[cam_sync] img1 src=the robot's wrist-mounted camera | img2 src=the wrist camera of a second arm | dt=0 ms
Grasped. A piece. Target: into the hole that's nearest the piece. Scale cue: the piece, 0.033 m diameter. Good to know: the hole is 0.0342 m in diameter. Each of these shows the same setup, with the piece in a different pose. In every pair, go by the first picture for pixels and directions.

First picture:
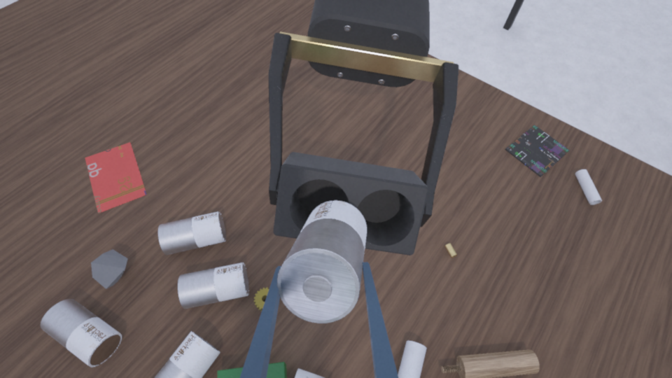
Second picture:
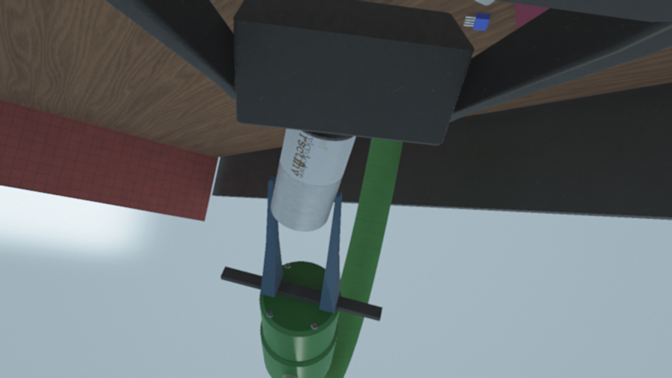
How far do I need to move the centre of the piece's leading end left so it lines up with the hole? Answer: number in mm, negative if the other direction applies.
+10.1
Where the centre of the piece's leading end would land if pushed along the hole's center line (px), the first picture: (336, 222)

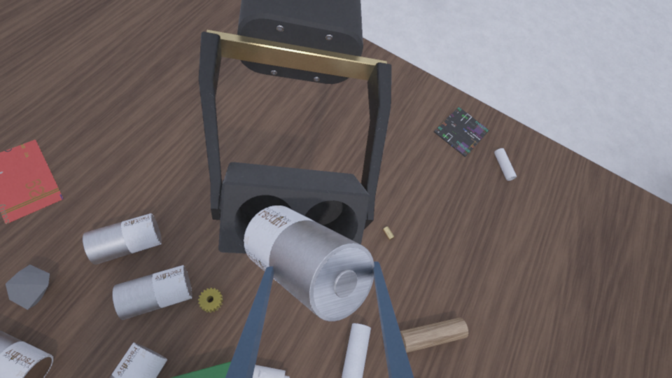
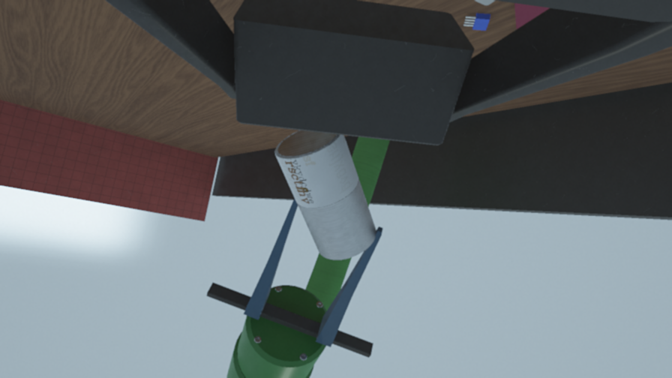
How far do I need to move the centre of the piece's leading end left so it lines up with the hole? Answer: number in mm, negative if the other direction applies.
+4.1
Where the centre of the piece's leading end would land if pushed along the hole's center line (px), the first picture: (272, 222)

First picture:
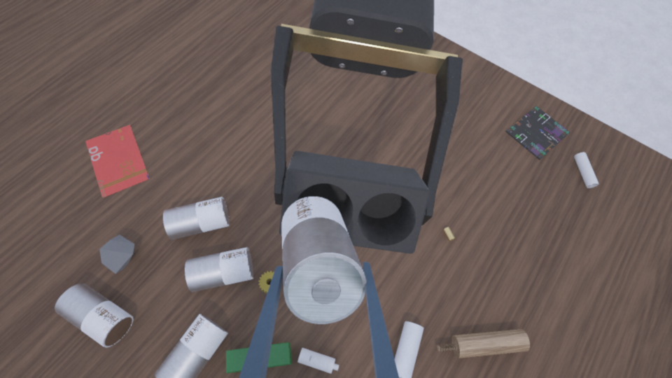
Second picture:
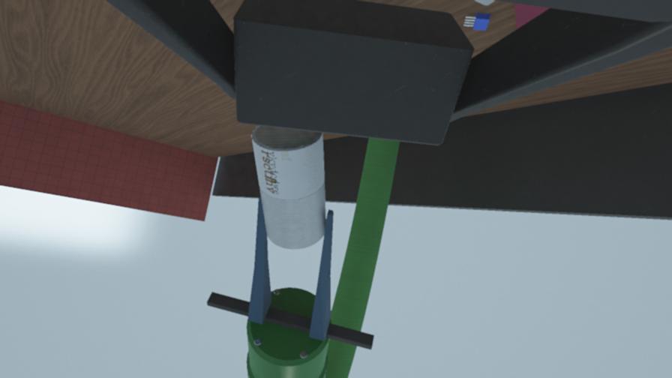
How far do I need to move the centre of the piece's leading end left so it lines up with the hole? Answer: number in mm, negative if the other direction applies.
-5.9
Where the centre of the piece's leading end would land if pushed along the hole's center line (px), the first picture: (313, 212)

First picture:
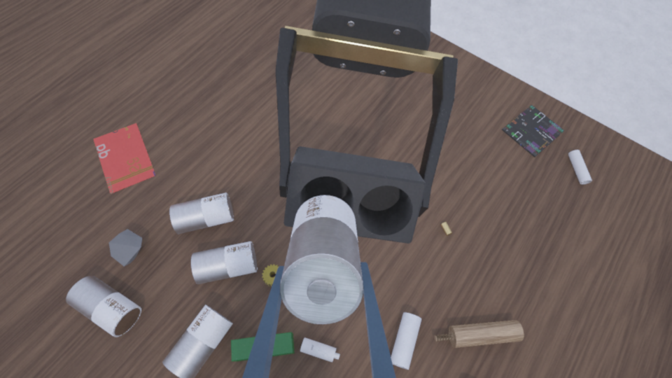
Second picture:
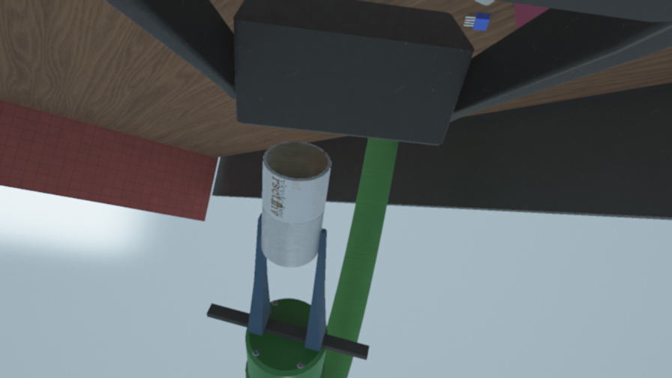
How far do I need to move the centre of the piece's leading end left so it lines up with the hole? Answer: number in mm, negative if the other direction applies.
0.0
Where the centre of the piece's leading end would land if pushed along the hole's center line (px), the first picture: (326, 202)

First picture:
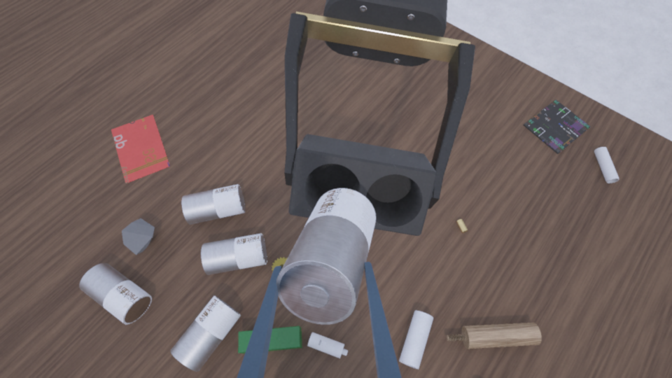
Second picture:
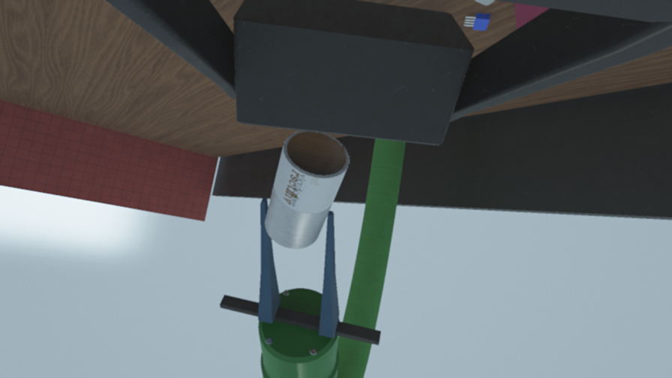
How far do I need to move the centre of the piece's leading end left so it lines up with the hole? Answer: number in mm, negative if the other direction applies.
+8.9
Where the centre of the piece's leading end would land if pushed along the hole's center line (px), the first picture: (346, 197)
